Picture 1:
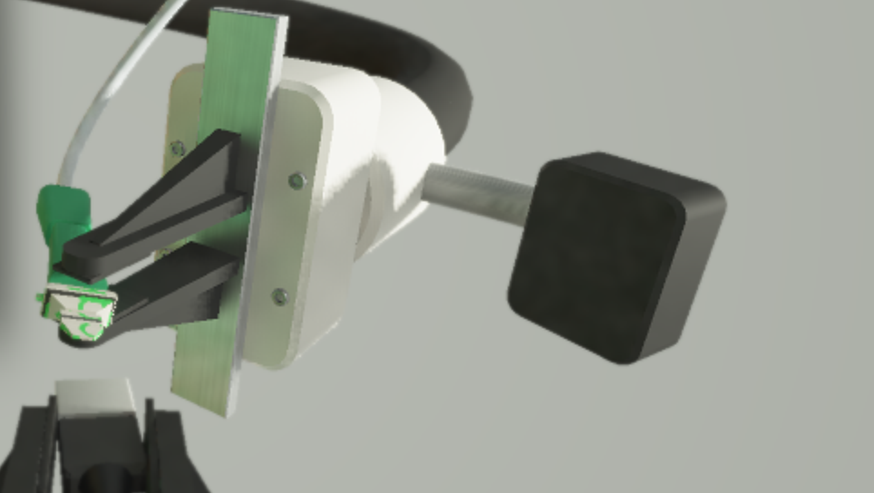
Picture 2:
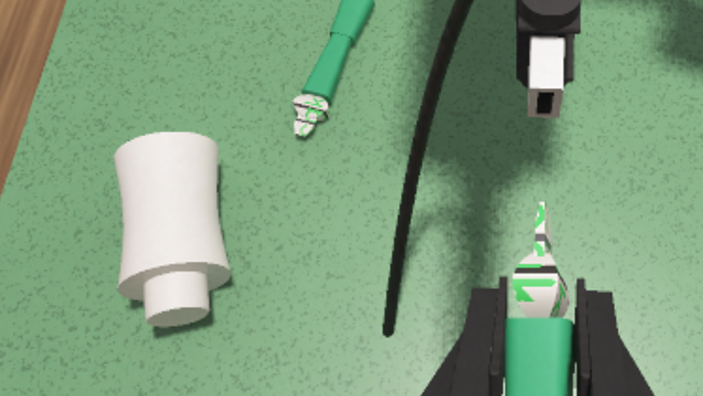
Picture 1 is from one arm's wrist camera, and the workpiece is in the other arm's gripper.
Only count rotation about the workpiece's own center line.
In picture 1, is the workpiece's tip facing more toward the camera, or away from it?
toward
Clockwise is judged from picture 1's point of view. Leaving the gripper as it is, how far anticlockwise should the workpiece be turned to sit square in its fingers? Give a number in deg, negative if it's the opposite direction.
8
